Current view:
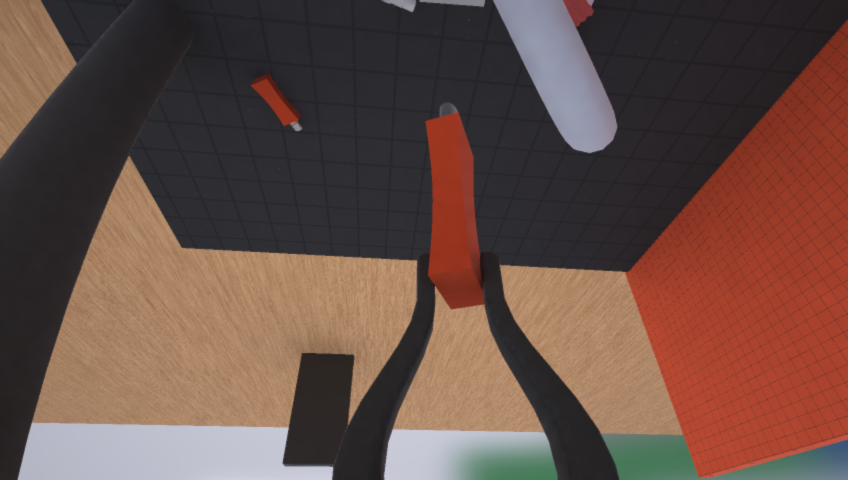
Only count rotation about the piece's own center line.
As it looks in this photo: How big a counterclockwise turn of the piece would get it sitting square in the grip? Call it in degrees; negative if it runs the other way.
-18
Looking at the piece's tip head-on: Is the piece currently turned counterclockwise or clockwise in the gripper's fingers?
Clockwise
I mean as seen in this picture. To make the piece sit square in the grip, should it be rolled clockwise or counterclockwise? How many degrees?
Clockwise, 18°
